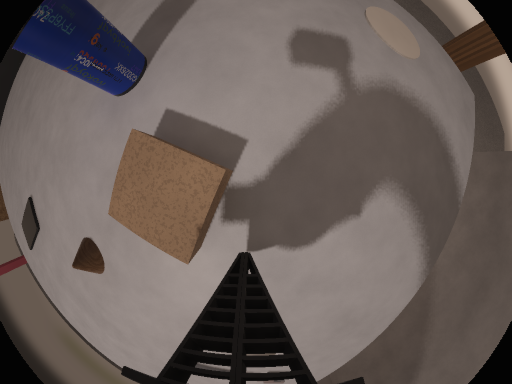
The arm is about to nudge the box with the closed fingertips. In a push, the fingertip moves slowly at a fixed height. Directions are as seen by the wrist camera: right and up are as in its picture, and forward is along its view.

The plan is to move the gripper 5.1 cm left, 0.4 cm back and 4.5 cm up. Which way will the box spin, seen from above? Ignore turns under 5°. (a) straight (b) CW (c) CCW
a
